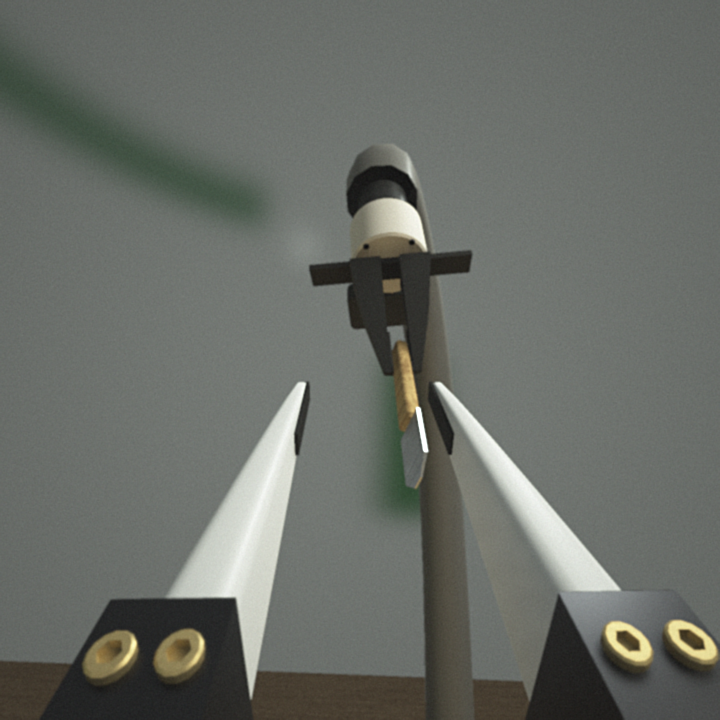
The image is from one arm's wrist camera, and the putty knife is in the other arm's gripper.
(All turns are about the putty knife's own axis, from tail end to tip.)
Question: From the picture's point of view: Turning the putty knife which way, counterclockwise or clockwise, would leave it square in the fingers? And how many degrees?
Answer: counterclockwise, 22°
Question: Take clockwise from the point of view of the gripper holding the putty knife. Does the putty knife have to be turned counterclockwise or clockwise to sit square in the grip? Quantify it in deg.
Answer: clockwise, 22°
